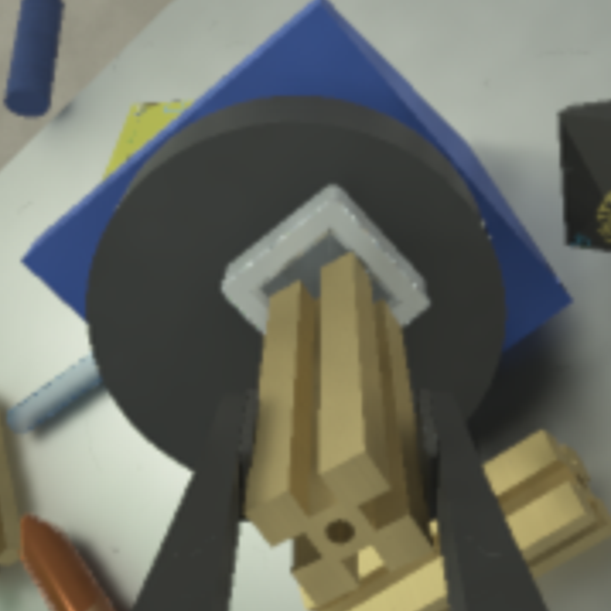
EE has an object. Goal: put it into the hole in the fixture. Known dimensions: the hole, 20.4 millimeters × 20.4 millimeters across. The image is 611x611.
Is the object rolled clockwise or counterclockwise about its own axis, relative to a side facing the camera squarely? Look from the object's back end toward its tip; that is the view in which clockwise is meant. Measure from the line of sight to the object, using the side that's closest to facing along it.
counterclockwise

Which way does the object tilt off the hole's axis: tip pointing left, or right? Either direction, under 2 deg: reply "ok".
ok

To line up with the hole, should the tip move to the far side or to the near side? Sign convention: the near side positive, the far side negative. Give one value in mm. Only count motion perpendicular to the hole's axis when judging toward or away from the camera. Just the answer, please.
1

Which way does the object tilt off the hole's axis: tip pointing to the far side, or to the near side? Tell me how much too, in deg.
0 deg

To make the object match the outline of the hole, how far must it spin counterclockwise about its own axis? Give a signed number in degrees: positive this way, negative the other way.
9

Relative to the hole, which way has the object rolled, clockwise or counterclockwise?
clockwise

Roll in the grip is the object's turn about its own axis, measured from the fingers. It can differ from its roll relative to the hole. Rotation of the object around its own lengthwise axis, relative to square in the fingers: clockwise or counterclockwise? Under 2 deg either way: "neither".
counterclockwise

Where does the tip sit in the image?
[335, 310]

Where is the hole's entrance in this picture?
[325, 296]

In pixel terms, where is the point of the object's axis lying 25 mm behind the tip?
[336, 372]

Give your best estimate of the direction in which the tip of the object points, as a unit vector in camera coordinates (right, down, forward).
[-0.01, -0.35, 0.94]

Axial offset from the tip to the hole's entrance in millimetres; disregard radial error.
4 mm

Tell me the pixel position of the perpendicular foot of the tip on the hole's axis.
[325, 304]

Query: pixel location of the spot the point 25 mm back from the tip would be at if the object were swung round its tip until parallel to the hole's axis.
[336, 372]

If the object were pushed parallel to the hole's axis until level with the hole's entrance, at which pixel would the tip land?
[335, 303]
